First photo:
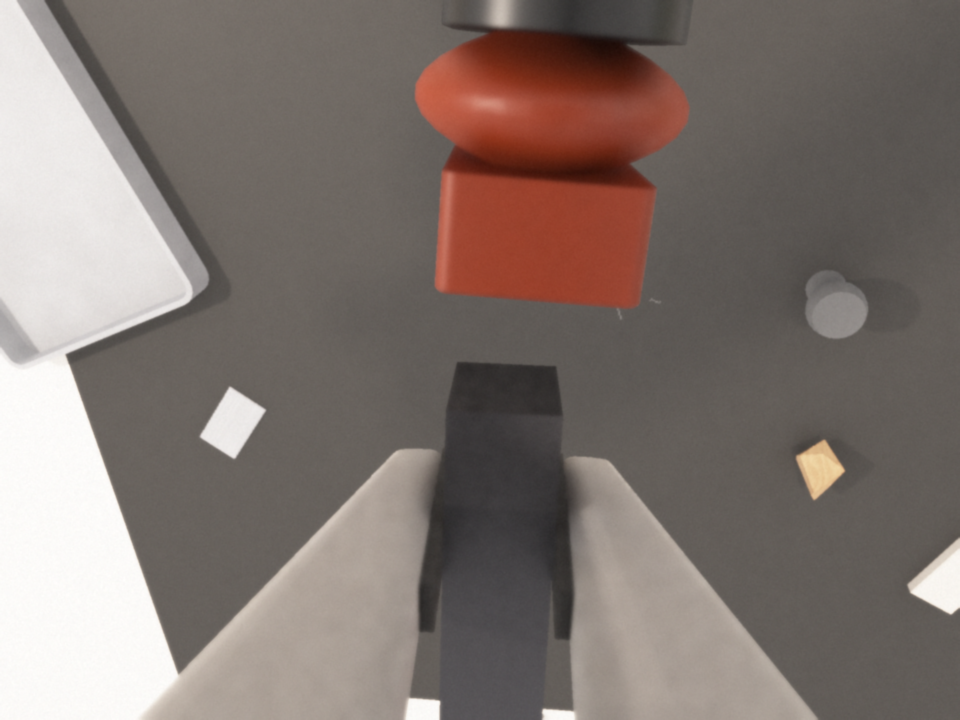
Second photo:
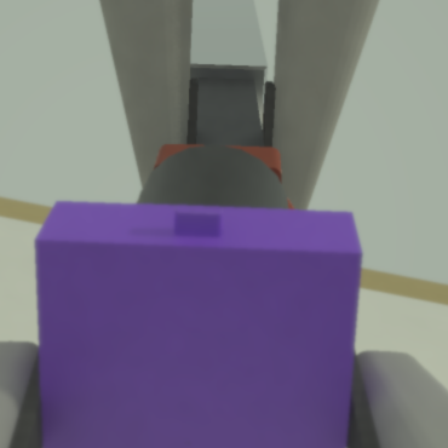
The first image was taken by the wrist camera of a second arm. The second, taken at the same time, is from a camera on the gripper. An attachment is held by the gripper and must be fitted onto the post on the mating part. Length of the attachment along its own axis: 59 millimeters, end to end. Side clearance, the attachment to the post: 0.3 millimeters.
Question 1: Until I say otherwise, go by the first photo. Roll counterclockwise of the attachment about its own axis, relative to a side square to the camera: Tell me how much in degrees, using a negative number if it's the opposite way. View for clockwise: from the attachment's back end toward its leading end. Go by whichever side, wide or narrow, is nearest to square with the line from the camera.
3
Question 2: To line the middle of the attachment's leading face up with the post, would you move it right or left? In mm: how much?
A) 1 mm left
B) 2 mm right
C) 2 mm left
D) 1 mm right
C
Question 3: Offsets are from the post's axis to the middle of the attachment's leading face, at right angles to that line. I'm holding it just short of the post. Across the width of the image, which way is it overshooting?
To the right.
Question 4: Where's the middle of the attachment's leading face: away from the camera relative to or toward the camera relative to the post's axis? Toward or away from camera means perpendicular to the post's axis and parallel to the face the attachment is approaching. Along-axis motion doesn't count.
Toward
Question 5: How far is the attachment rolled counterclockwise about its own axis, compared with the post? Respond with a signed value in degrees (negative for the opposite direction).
1
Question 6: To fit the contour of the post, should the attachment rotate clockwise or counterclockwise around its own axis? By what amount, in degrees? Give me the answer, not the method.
Clockwise, 1°
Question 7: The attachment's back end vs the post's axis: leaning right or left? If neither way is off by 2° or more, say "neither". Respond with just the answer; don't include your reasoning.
Right
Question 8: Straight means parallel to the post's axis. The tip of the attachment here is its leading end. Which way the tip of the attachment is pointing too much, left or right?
It points too much to the left.
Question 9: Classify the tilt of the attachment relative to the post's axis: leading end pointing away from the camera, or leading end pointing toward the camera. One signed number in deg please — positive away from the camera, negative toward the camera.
2
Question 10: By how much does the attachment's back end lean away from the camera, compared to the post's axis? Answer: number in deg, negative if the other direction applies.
-2
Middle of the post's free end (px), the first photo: (505, 386)
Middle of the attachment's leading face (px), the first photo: (533, 270)
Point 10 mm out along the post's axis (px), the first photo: (510, 289)
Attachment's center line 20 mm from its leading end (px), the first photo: (557, 34)
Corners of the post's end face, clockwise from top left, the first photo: (457, 361), (556, 366), (563, 416), (445, 410)
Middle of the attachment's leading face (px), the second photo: (217, 215)
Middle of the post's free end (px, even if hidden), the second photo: (228, 210)
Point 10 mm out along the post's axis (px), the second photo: (230, 236)
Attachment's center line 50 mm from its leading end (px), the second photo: (197, 398)
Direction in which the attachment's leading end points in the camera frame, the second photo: [0.09, -0.36, 0.93]
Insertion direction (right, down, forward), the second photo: [0.05, -0.40, 0.92]
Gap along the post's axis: 13 mm
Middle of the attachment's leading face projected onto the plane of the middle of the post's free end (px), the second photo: (216, 183)
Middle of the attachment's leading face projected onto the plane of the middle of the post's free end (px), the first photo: (526, 402)
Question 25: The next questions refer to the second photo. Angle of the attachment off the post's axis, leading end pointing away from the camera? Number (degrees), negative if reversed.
3
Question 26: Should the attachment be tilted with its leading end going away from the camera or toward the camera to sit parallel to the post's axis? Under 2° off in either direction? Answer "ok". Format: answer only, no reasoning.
Toward
